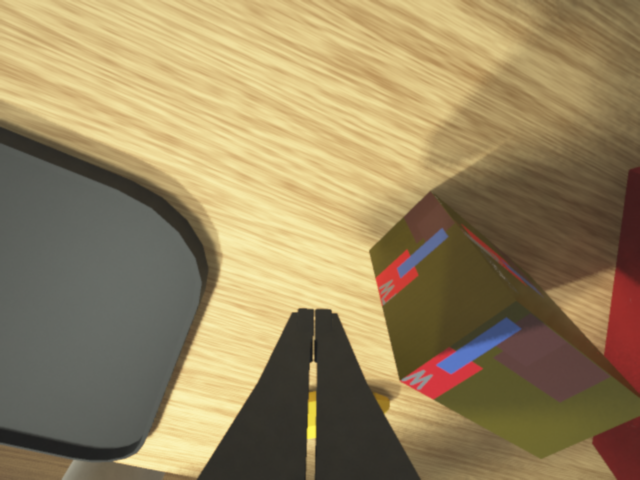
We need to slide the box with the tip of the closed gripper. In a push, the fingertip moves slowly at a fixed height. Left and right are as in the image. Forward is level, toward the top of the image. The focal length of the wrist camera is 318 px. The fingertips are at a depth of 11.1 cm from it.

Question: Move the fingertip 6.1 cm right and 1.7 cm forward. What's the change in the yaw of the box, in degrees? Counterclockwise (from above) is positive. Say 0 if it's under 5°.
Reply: -28

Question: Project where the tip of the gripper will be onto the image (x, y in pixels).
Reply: [506, 280]

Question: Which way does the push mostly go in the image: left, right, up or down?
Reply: right

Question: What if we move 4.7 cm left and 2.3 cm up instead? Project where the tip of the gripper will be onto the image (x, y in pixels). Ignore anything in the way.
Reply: [148, 375]

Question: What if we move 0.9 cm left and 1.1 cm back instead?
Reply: [289, 341]

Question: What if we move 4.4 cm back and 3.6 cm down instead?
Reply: [316, 330]
